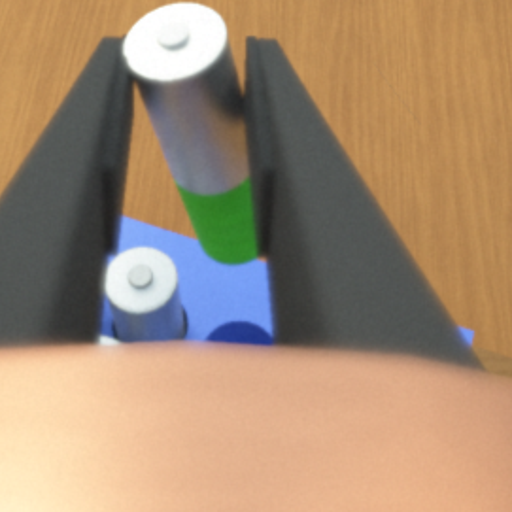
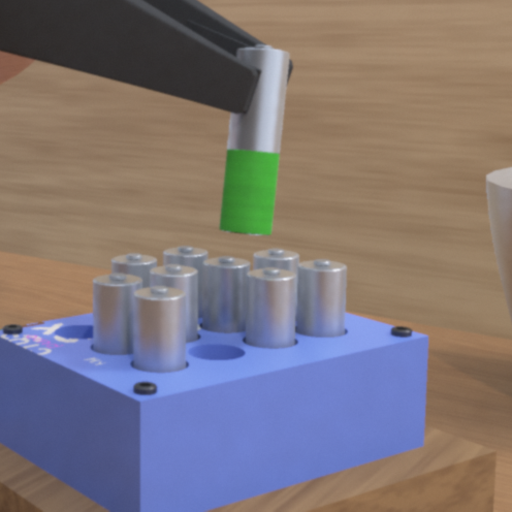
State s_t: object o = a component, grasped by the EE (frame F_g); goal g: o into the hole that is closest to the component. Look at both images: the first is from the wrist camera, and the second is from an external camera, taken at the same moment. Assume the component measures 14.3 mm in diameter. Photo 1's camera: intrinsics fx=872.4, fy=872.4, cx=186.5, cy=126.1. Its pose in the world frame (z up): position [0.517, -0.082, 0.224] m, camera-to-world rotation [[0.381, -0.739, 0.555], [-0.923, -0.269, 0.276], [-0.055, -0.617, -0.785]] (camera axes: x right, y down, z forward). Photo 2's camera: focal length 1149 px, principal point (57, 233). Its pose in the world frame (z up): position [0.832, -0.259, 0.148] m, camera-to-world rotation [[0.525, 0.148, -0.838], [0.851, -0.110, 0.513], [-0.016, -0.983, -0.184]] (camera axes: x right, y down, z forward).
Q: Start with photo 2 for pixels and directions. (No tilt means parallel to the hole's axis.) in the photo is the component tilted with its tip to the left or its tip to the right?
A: left
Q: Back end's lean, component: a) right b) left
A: a
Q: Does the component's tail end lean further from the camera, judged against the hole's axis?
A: Yes
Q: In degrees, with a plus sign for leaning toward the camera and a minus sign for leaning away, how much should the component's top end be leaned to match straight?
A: +8°
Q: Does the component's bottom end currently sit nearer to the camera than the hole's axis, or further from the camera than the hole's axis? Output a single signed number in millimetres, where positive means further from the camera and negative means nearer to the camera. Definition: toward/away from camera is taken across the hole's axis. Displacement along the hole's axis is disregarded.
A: -4
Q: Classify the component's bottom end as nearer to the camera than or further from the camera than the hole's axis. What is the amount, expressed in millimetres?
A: Nearer, 4 mm
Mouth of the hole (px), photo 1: (239, 357)
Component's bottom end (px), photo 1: (237, 231)
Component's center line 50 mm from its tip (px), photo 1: (174, 38)
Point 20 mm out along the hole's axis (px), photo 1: (238, 313)
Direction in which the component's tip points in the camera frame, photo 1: [0.21, 0.62, 0.76]
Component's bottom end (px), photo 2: (245, 233)
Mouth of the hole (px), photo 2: (216, 352)
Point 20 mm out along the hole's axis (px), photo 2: (217, 283)
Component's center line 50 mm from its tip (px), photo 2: (263, 50)
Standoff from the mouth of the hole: 35 mm
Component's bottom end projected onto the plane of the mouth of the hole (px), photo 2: (243, 356)
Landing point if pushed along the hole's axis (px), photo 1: (238, 319)
